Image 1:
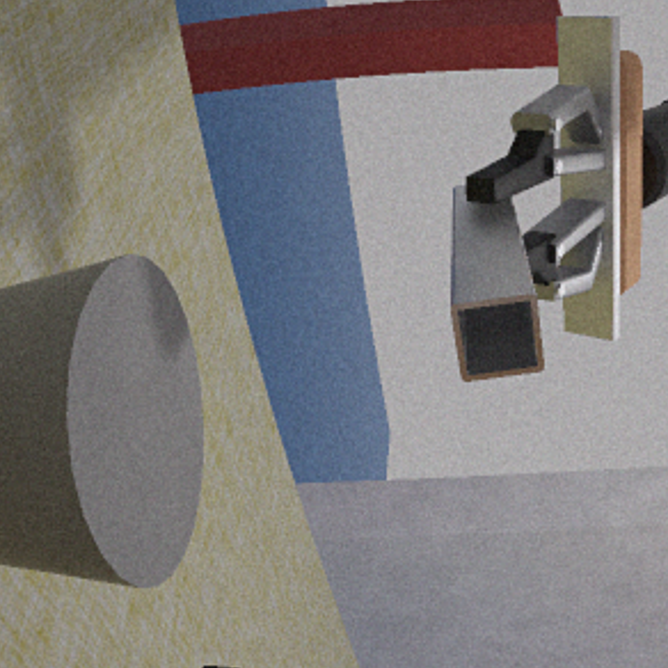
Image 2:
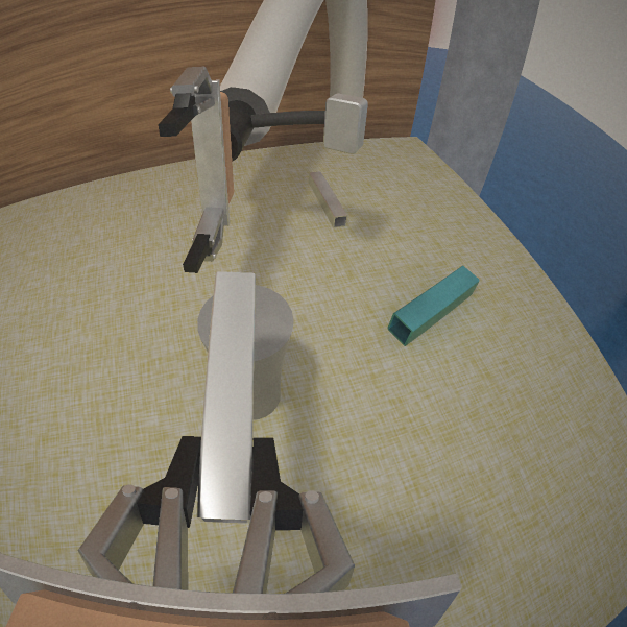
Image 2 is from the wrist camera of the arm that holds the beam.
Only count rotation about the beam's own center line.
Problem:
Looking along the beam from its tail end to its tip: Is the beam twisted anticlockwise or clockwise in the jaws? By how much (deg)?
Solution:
clockwise, 3.9 degrees
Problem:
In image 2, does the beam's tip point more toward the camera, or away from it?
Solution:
away
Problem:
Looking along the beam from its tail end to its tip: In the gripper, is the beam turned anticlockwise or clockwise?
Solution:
clockwise
